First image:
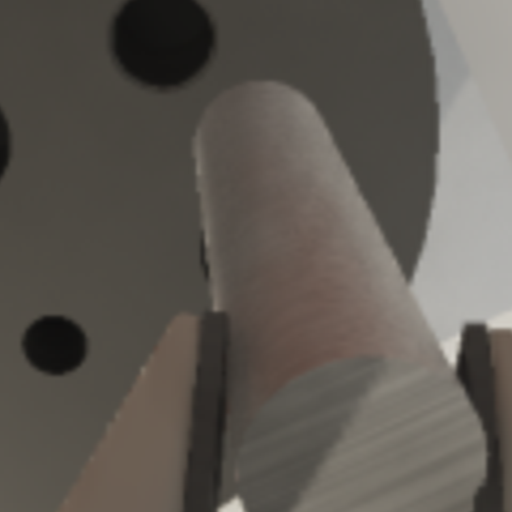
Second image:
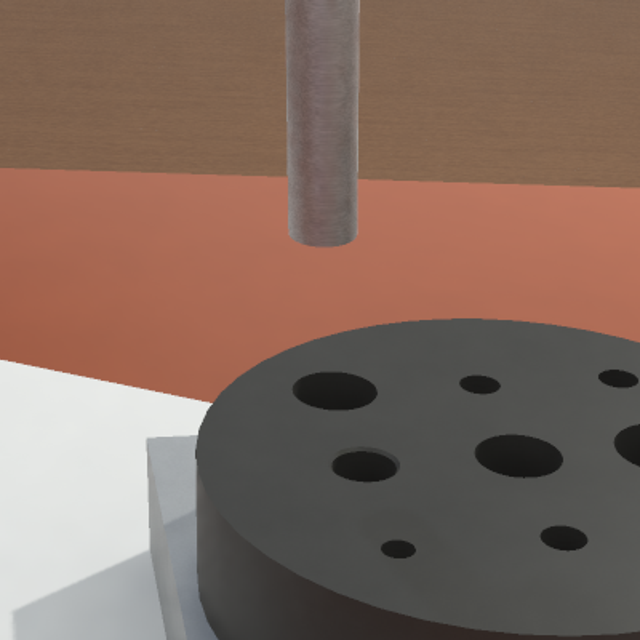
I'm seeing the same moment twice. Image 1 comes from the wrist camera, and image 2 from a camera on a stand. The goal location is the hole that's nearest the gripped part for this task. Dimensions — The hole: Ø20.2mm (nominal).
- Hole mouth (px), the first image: (162, 38)
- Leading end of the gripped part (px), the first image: (260, 145)
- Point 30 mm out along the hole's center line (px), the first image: (160, 73)
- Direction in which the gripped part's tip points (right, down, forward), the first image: [-0.10, -0.14, 0.98]
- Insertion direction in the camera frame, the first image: [-0.08, -0.18, 0.98]
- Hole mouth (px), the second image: (364, 464)
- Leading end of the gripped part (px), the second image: (322, 233)
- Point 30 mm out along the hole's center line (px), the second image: (368, 376)
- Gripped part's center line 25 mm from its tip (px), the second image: (322, 148)
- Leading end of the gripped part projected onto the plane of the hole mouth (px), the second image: (316, 454)
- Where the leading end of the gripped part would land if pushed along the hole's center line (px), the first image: (241, 42)
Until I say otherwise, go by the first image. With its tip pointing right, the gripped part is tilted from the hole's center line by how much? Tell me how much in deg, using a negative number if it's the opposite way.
-1.2
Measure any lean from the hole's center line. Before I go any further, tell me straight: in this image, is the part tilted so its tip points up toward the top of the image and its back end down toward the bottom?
No
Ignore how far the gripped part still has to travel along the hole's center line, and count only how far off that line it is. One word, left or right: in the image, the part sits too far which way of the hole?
right
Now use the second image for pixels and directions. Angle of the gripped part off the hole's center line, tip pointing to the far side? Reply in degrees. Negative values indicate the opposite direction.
1.9
